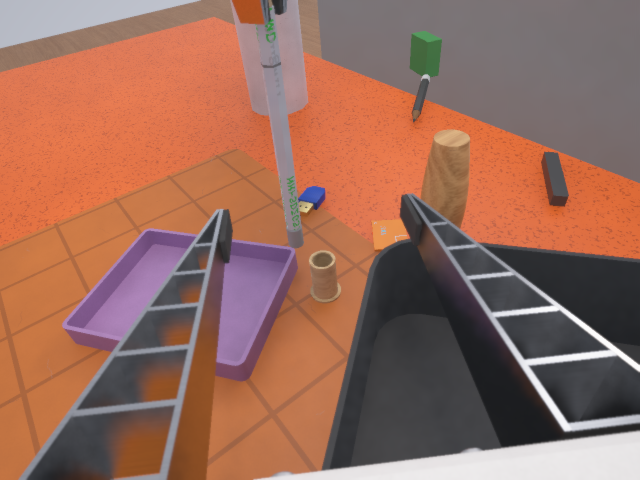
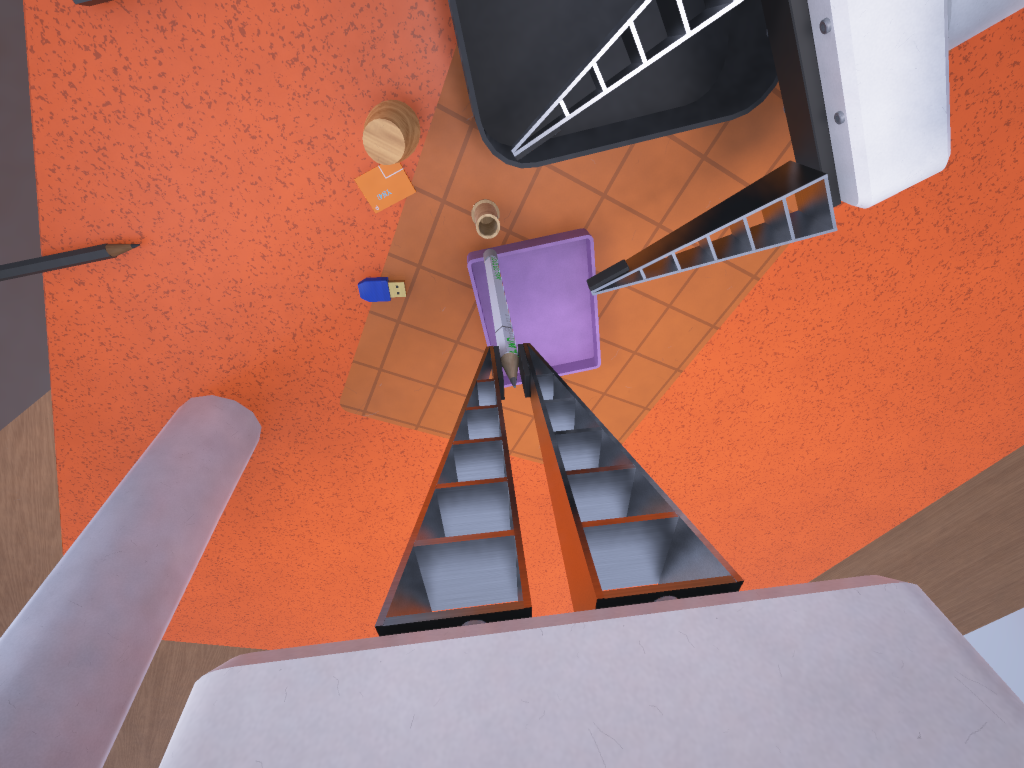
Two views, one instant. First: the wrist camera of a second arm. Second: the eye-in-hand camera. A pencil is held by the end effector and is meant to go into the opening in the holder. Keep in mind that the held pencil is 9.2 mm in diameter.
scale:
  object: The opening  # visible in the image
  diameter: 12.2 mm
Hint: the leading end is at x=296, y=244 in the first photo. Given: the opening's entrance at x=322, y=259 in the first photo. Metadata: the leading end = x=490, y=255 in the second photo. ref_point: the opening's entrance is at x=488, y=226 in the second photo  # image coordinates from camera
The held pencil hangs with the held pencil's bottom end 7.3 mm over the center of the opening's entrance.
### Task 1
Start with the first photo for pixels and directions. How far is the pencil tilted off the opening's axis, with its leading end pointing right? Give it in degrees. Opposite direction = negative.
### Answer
-1

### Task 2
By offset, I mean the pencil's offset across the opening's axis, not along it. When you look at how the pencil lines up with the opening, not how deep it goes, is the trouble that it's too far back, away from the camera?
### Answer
Yes

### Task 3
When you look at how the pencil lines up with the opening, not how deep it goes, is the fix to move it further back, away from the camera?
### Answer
No

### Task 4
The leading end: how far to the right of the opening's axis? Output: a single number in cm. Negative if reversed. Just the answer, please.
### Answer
-1.41

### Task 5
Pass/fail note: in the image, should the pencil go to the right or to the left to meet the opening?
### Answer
To the right
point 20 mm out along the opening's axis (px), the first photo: x=319, y=234
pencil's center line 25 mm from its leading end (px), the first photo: x=291, y=211
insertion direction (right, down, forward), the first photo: [0.08, 0.74, 0.66]
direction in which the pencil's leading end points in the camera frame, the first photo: [0.07, 0.74, 0.67]
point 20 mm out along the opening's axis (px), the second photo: x=490, y=236
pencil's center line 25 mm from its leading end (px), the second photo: x=492, y=269
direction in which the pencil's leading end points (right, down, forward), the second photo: [-0.10, -0.58, 0.81]
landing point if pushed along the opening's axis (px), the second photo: x=489, y=251
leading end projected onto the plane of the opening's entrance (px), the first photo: x=297, y=253
